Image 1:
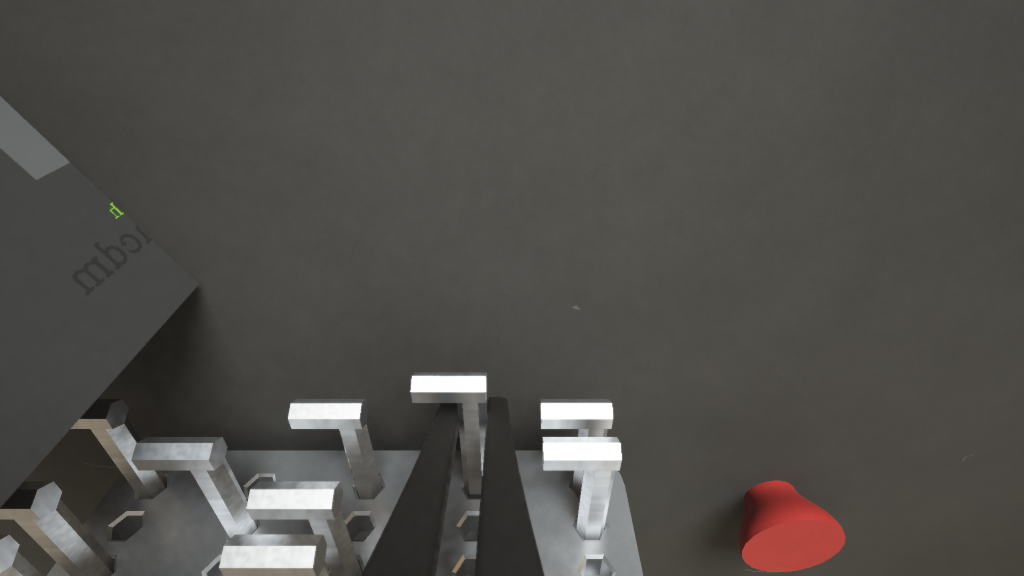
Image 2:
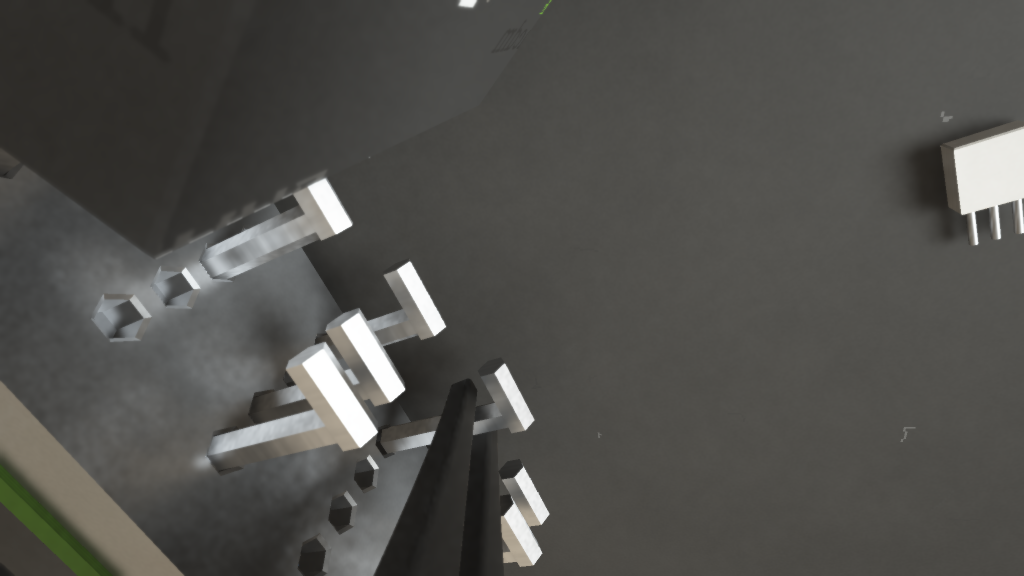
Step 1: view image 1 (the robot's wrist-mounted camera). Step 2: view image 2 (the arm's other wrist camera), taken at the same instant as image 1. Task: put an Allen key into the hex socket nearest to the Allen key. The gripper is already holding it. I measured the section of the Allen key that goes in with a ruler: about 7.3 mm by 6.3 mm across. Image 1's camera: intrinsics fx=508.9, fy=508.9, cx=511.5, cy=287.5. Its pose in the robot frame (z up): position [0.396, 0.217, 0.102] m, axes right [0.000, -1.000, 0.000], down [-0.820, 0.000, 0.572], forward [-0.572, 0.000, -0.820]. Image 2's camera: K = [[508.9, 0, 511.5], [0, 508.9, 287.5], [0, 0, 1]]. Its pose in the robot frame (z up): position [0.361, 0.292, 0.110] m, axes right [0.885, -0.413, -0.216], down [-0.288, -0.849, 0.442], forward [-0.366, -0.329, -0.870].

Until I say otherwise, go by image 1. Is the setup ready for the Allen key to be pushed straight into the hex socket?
Yes. It's lined up and straight, so slide it straight in.
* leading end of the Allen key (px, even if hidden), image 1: [477, 485]
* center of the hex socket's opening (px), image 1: [477, 486]
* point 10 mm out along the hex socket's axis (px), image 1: [475, 463]
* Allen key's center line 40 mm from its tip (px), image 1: [470, 381]
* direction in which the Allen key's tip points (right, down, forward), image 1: [0.00, 0.82, 0.57]
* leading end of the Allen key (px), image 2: [387, 440]
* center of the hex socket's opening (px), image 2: [386, 440]
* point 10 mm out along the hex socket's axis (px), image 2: [417, 433]
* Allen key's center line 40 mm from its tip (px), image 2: [521, 409]
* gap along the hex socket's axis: 0.2 mm
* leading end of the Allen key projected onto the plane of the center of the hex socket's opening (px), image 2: [387, 440]
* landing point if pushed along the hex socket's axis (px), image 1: [477, 485]
